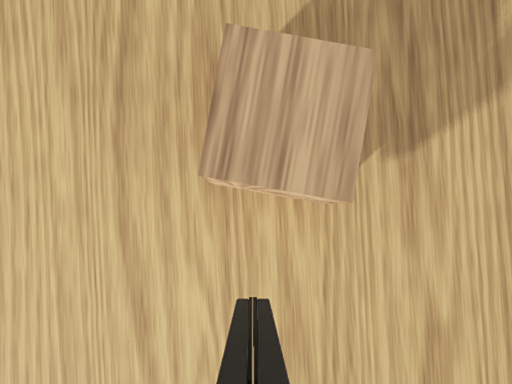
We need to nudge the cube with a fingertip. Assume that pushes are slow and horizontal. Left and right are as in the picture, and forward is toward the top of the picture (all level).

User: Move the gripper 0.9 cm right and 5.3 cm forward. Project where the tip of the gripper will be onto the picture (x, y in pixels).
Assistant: [274, 171]

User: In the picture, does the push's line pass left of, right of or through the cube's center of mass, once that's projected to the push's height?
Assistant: Through it

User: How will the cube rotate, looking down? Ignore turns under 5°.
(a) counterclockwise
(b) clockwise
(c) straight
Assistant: c
